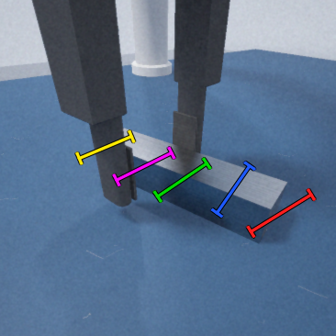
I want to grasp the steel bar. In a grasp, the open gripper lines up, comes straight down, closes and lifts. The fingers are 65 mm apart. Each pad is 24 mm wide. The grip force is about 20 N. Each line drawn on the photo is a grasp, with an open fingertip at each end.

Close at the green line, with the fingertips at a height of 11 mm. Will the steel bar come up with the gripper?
Yes
